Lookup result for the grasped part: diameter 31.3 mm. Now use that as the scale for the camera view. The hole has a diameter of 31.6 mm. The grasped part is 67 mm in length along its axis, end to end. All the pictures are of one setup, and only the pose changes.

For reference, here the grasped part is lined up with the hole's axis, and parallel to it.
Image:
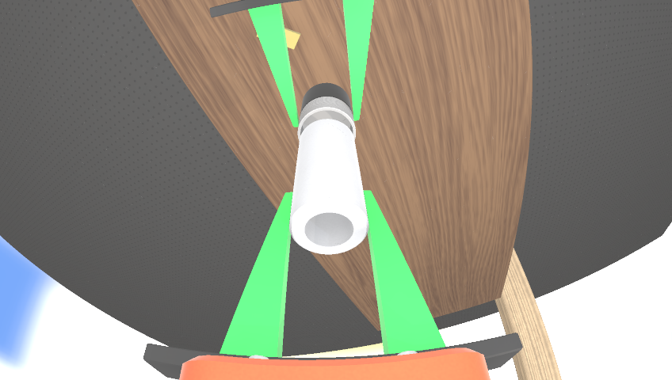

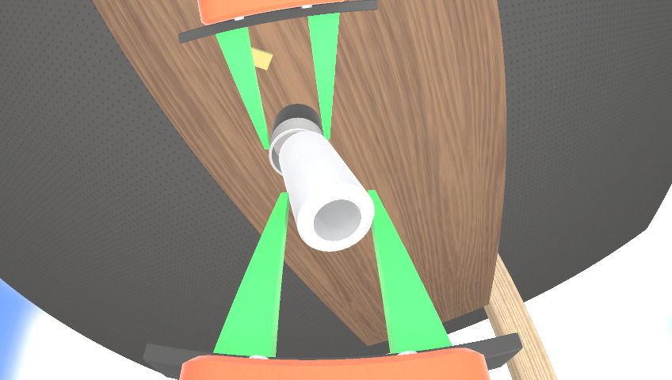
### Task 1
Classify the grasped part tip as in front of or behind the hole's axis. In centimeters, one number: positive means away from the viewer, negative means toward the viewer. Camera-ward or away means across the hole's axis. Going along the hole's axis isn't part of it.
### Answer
-0.30

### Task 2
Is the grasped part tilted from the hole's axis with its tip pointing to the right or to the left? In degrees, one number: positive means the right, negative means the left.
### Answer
-8.7
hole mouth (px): (297, 155)
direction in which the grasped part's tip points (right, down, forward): [-0.27, -0.46, 0.85]

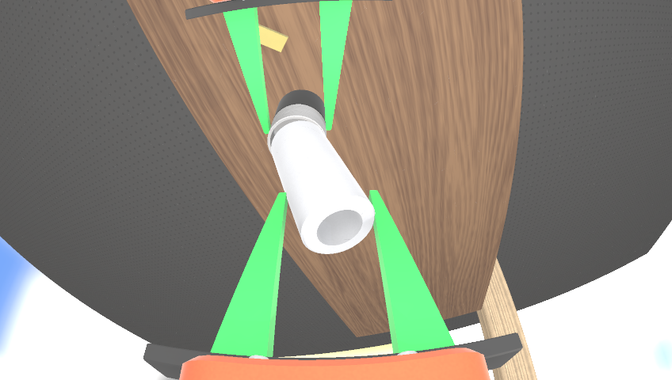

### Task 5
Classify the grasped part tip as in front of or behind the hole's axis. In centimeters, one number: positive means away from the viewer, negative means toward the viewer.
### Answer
-0.24

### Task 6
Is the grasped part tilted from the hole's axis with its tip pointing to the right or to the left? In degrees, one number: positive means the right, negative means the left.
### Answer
-17.3
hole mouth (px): (296, 143)
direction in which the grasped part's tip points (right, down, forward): [-0.33, -0.59, 0.74]

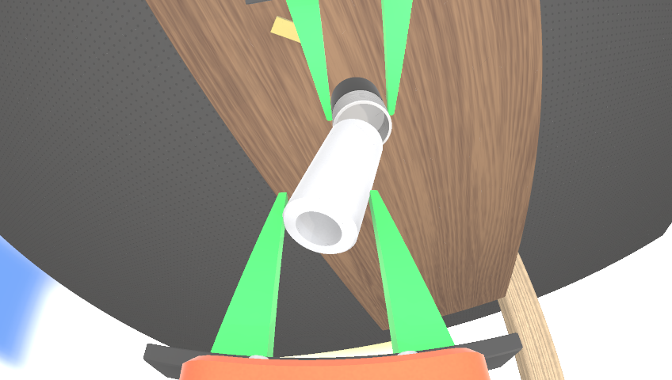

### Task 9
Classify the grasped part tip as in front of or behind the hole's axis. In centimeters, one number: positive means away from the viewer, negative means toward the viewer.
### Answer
0.29

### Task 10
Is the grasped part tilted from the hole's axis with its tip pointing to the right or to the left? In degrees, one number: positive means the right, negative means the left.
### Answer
17.1
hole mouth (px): (362, 128)
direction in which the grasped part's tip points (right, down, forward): [0.26, -0.61, 0.74]

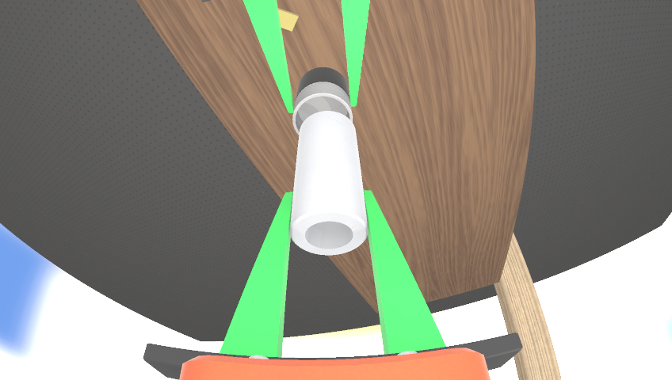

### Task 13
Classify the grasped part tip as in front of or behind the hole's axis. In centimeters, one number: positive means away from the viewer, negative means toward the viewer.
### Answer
0.26

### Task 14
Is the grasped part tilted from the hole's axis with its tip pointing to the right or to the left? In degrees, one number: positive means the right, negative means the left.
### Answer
0.2
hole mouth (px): (322, 120)
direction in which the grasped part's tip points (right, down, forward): [-0.03, -0.72, 0.69]

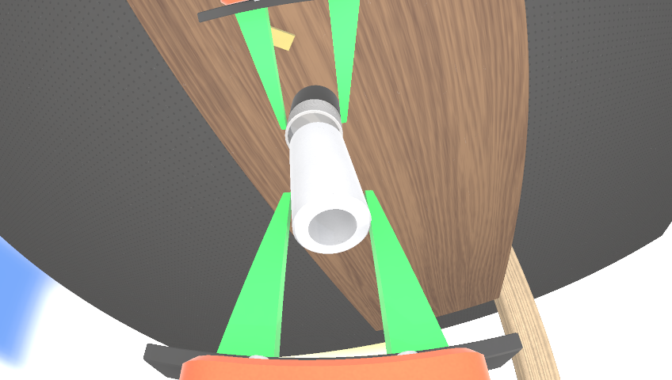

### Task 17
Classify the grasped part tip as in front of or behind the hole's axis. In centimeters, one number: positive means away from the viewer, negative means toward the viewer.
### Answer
0.01

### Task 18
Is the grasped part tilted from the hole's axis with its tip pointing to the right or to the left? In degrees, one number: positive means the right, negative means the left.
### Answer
-5.9
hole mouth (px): (313, 136)
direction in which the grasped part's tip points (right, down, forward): [-0.14, -0.58, 0.80]

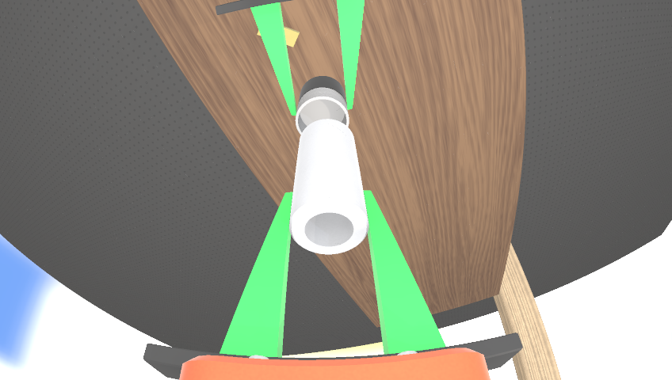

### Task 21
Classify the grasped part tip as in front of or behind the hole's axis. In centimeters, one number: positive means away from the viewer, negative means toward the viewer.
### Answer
-0.02

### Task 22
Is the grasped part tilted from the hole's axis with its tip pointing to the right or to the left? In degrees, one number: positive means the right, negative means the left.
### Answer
0.0
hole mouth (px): (322, 121)
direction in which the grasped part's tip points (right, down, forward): [-0.04, -0.62, 0.78]

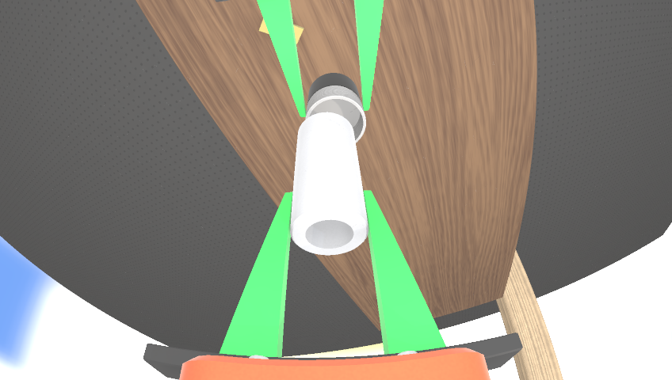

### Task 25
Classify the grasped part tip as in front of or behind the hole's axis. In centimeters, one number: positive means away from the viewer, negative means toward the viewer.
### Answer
0.35

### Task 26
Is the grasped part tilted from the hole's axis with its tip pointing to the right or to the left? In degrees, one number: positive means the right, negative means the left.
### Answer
-0.3
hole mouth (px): (335, 124)
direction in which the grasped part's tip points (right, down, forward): [-0.04, -0.71, 0.71]
